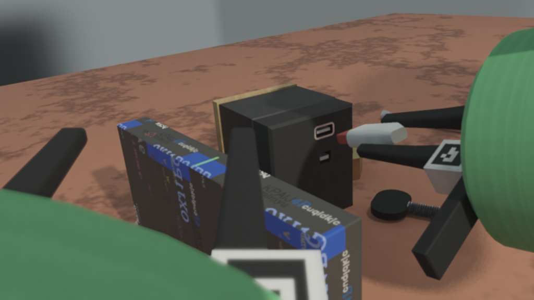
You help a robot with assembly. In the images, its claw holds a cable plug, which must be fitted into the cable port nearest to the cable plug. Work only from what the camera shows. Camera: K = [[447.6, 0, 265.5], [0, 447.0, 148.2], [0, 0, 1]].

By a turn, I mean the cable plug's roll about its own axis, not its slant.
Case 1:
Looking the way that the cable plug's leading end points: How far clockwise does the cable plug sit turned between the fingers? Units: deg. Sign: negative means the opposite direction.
23.0

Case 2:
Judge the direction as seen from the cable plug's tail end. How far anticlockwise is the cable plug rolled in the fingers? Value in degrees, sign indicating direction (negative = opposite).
-23.0

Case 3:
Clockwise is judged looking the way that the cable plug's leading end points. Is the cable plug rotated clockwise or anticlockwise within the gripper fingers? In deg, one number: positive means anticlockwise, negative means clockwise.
-23.0
